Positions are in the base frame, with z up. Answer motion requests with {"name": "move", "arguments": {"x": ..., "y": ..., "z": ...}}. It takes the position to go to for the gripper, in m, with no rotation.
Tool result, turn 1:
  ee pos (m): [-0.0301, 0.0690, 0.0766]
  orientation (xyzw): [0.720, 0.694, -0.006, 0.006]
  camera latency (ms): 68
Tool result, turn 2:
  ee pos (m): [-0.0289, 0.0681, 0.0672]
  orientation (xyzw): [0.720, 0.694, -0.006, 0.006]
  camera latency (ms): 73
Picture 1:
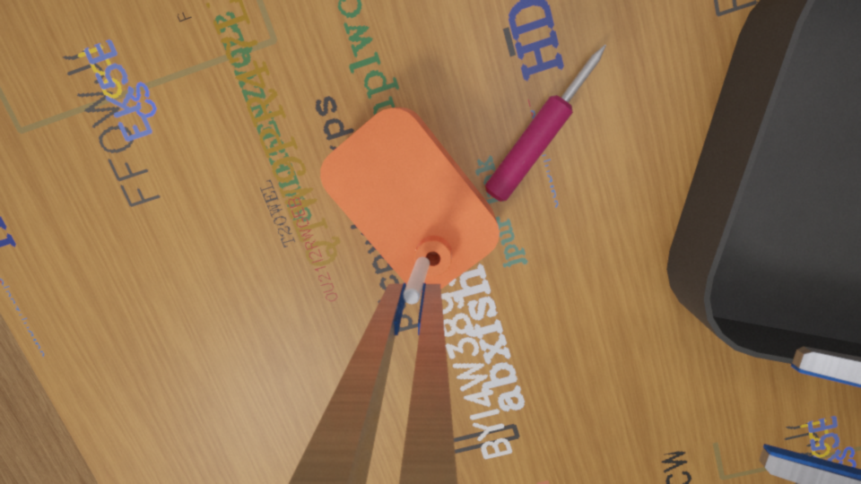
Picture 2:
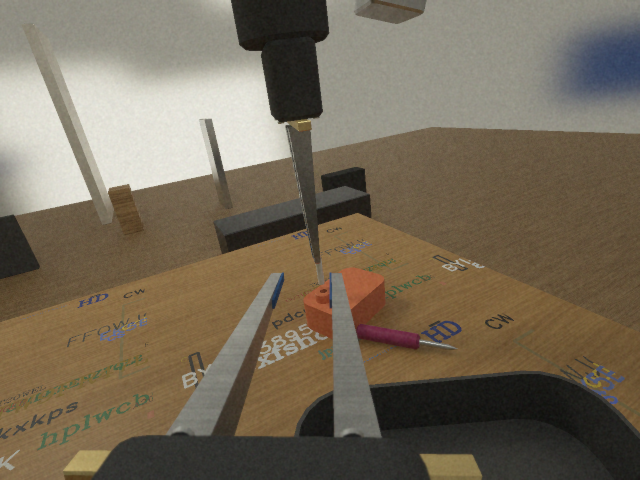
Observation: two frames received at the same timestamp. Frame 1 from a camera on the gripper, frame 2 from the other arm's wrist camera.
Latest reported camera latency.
73 ms
